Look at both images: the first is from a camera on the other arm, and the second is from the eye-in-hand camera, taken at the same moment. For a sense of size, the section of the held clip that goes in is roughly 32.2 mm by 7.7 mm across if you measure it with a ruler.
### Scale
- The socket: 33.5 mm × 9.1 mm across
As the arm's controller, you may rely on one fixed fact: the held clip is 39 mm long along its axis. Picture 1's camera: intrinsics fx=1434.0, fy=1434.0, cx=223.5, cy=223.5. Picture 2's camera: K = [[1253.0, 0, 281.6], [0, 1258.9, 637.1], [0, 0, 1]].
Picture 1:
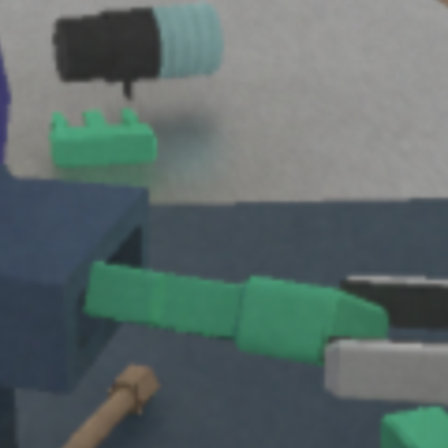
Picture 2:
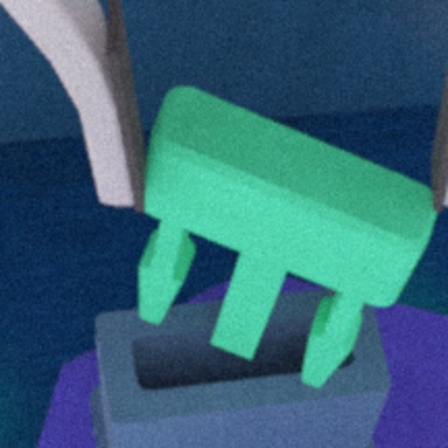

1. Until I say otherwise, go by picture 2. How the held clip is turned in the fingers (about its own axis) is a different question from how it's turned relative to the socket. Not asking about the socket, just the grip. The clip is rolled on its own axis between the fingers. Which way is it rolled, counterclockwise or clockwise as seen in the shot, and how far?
Clockwise, 17°

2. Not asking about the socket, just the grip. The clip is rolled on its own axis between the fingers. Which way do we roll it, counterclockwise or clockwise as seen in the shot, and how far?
Counterclockwise, 17°

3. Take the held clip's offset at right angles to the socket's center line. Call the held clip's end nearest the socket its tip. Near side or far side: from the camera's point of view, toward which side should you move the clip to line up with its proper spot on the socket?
Near side

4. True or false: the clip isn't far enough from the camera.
False

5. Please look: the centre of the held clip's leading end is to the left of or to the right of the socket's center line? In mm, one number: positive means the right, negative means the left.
-1.3

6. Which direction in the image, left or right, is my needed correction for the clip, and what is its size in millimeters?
Right, 1.3 mm

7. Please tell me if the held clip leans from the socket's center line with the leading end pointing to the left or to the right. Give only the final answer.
Left

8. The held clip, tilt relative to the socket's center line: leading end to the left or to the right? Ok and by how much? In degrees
Left, 7°

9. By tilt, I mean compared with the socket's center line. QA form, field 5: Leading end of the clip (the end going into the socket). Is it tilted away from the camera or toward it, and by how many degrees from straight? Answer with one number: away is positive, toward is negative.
-2°

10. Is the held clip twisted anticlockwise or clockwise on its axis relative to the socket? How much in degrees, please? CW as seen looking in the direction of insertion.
Clockwise, 27°
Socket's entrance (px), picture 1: [111, 283]
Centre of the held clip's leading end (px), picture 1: [125, 296]
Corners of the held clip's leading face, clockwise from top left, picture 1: [92, 262], [162, 282], [154, 327], [83, 313]
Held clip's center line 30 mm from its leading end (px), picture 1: [305, 326]
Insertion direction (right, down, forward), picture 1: [-0.97, -0.08, 0.22]
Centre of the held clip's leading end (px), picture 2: [237, 332]
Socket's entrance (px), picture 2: [243, 352]
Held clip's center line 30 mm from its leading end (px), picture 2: [283, 207]
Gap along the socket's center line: 2.1 mm
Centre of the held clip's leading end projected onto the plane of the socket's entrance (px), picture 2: [236, 339]
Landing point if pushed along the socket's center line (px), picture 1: [112, 295]
